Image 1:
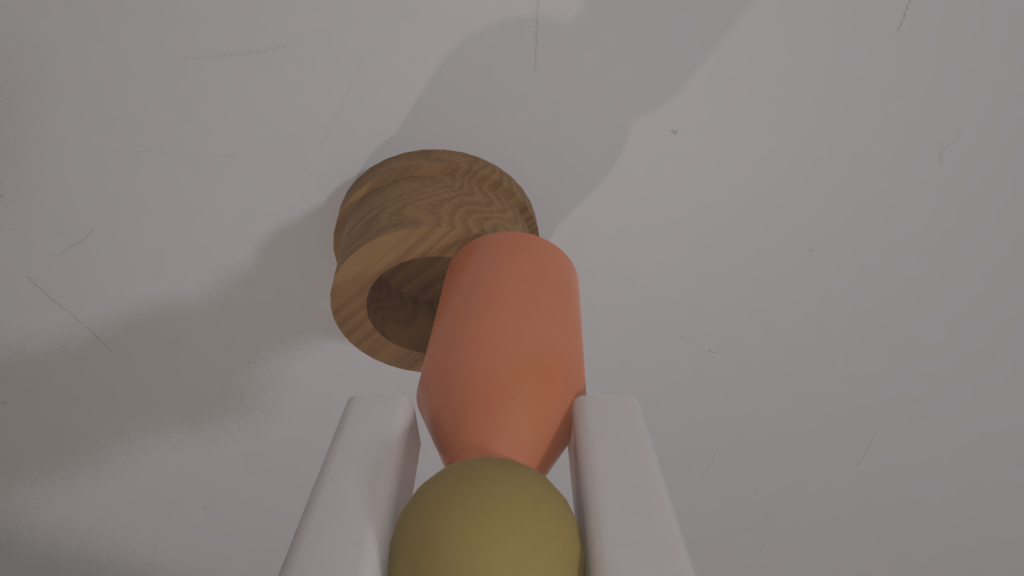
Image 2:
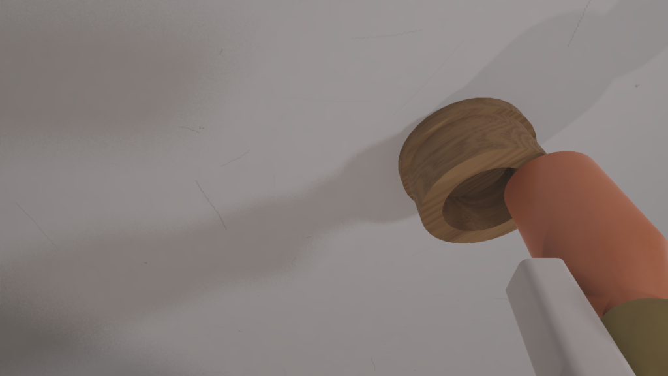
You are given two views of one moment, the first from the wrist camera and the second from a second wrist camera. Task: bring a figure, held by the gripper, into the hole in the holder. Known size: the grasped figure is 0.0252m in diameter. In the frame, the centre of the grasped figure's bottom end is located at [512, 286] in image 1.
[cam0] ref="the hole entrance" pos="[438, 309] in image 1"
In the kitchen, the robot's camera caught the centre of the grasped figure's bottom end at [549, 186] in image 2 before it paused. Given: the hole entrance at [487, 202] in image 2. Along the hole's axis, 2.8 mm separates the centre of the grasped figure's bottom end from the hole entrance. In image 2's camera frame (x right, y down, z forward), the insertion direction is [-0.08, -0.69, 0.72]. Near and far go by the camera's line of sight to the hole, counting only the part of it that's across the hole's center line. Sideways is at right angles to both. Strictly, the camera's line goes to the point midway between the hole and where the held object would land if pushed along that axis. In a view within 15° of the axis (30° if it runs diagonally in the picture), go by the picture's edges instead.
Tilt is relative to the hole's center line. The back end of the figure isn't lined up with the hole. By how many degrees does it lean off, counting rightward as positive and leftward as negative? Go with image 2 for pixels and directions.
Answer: -3°

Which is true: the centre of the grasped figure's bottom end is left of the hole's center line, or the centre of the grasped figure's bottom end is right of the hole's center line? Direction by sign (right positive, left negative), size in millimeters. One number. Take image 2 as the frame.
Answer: 16.5

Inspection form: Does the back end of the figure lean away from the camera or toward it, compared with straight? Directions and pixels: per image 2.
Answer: The back end leans 9° toward the camera.
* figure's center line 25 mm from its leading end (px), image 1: [502, 388]
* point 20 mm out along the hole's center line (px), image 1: [436, 392]
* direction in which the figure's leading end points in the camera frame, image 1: [0.06, -0.63, 0.78]
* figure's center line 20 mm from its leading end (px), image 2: [584, 237]
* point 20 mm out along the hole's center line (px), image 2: [517, 255]
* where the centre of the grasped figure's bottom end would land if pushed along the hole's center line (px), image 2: [544, 180]
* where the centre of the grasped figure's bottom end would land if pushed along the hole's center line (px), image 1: [511, 276]

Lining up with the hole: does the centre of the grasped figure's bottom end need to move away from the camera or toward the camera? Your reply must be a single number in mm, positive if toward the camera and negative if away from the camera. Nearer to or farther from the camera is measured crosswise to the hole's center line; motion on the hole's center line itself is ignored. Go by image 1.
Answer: -8.2

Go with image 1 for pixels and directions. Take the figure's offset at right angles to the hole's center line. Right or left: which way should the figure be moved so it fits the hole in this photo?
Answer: left

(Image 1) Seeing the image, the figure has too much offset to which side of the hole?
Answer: The right
